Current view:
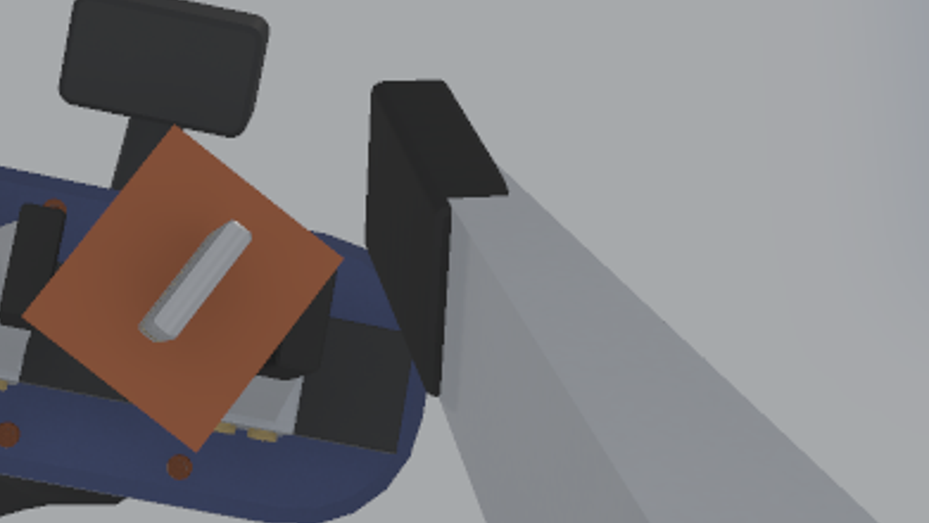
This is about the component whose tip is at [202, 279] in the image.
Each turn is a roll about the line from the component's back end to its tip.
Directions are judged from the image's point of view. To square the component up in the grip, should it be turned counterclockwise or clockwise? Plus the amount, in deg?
27 deg counterclockwise
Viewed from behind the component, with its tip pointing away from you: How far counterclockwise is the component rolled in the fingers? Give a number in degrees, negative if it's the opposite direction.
27
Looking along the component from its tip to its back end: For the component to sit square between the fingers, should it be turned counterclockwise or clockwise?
counterclockwise
